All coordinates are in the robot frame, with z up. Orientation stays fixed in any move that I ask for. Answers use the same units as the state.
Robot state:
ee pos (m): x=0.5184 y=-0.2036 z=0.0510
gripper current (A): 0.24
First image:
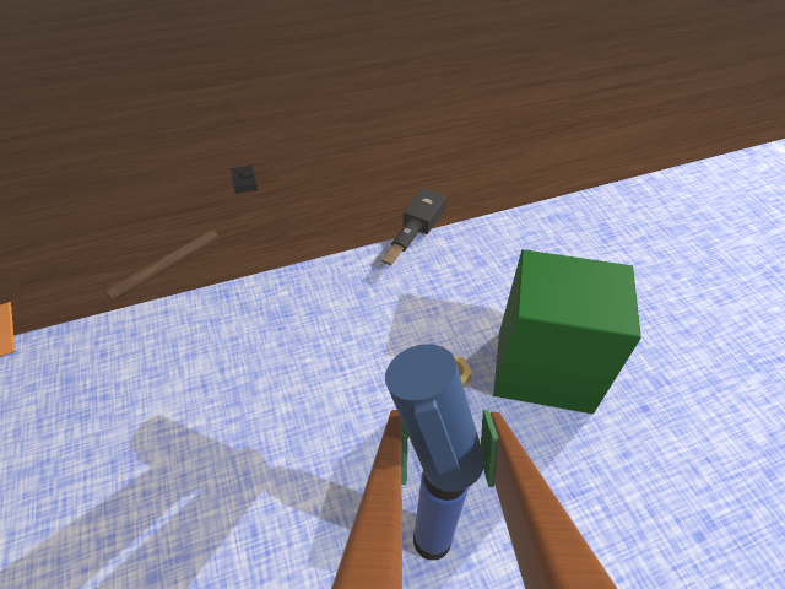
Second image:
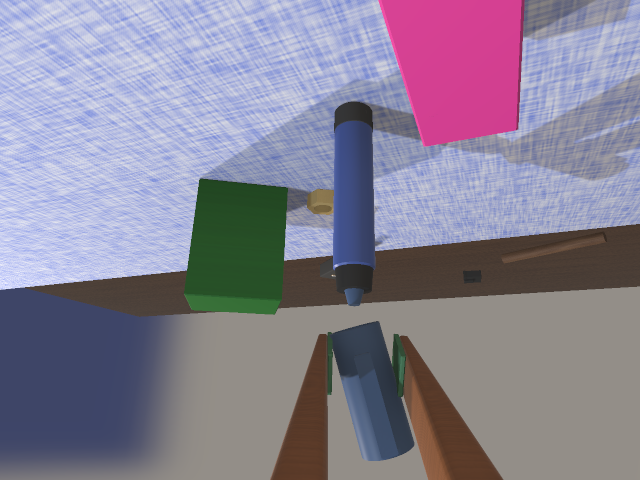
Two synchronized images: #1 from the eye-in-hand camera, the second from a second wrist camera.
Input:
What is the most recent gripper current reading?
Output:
0.24 A
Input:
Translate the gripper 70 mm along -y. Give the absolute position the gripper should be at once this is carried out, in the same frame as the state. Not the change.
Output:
x=0.5184 y=-0.2736 z=0.0510
